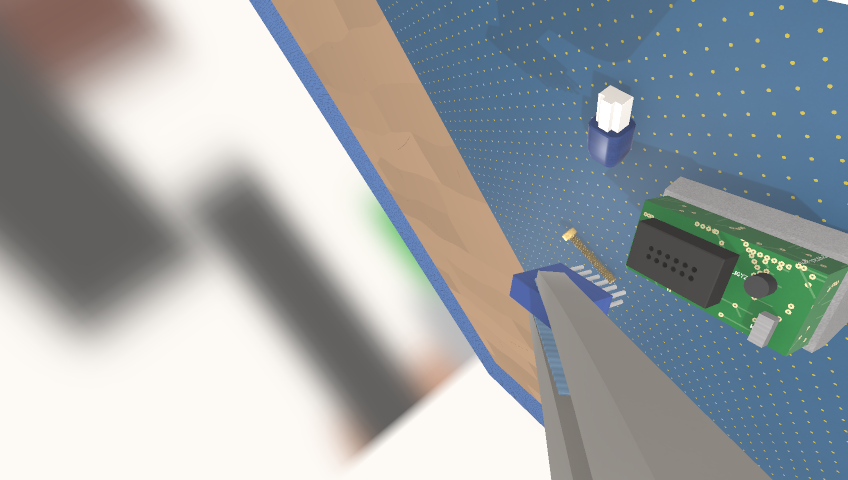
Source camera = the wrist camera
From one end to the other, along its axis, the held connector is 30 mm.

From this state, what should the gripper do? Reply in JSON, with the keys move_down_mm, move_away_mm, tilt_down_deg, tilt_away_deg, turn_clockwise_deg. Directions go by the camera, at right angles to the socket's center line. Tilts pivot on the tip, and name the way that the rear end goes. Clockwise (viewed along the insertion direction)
{"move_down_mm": -0.1, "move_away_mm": -0.2, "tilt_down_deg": 0, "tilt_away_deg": 0, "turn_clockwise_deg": 0}
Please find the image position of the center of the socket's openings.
(669, 262)
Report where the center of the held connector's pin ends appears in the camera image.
(601, 283)
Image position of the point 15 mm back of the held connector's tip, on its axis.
(568, 293)
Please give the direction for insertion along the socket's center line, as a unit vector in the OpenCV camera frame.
[0.87, -0.16, 0.47]
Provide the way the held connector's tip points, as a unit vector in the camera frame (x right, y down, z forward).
[0.87, -0.16, 0.47]
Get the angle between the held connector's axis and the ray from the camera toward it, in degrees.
43°
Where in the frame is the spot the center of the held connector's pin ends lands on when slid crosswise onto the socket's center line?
(601, 283)
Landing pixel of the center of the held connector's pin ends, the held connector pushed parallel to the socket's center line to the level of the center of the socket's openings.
(669, 263)
